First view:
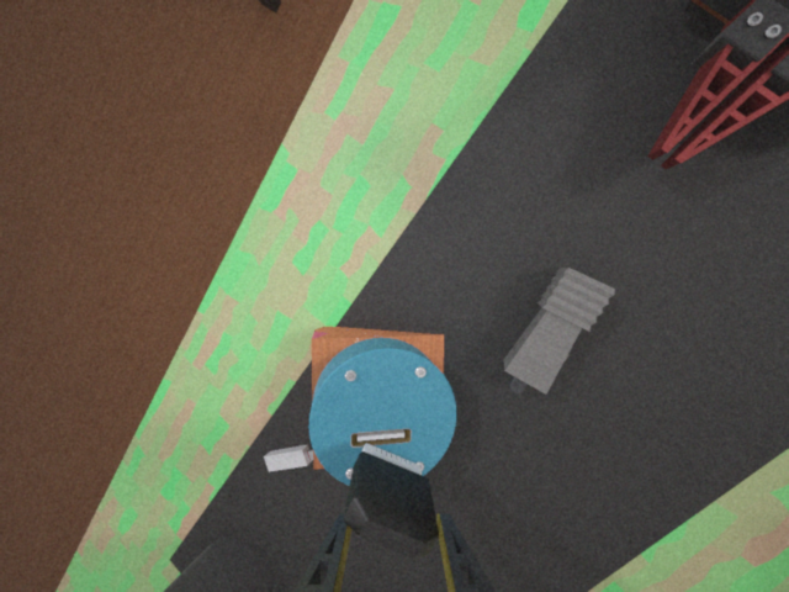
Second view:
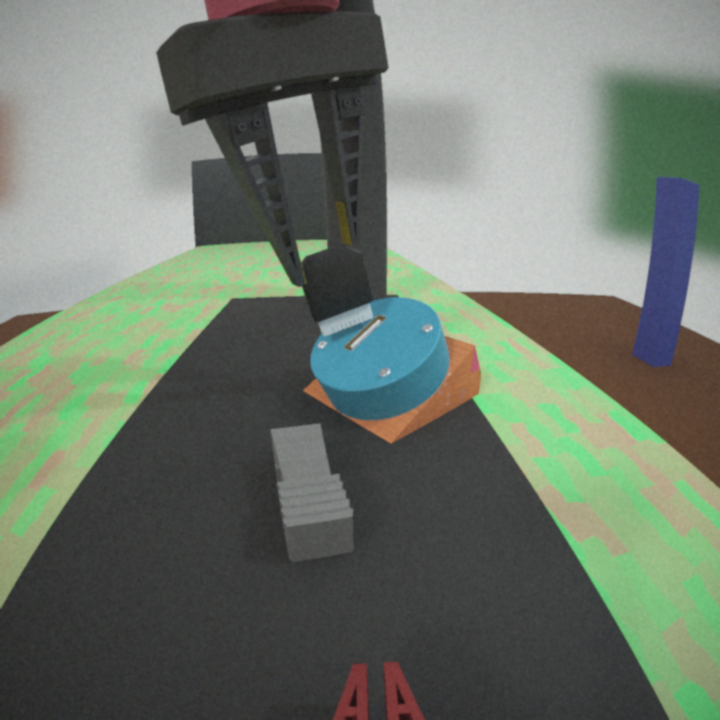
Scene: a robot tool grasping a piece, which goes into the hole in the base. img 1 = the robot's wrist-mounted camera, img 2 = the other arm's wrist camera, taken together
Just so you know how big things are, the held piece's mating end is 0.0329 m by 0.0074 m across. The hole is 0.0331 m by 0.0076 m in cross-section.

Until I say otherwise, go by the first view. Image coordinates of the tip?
[390, 460]
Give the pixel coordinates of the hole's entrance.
[381, 437]
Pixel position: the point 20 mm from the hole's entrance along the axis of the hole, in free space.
[386, 459]
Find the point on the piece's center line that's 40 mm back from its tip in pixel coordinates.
[391, 519]
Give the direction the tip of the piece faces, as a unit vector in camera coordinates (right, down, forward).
[-0.02, -0.09, 1.00]
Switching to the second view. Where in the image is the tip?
[347, 324]
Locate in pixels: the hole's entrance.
[365, 332]
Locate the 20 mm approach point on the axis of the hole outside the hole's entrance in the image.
[354, 306]
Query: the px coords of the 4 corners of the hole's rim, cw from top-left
[343, 347], [378, 314], [386, 317], [351, 350]
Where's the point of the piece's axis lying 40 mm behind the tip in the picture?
[330, 266]
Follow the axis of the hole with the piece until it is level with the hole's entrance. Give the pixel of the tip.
[351, 332]
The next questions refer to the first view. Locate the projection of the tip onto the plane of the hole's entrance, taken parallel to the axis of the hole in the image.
[388, 452]
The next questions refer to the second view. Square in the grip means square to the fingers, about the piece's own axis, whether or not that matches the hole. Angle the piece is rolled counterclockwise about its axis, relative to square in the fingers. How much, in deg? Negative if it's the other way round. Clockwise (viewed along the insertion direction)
-24
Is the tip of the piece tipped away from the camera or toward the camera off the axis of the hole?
Toward
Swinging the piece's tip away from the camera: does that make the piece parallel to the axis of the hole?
Yes
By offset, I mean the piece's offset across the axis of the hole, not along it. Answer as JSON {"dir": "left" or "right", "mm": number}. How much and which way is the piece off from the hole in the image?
{"dir": "left", "mm": 8.3}
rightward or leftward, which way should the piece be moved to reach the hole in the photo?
rightward
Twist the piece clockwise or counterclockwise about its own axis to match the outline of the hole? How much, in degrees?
Counterclockwise, 24°
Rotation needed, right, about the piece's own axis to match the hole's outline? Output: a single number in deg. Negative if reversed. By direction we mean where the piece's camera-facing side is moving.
+24
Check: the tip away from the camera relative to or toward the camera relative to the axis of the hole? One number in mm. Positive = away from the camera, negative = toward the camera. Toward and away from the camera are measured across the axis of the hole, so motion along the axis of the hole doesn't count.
+6.0
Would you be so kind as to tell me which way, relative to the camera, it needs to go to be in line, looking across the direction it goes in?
Toward the camera
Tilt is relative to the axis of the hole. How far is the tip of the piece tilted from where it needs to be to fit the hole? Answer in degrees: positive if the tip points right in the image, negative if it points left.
-8°
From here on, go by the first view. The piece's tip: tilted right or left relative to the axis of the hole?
Right
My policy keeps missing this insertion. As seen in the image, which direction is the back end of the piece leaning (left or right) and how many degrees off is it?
Left, 8 degrees
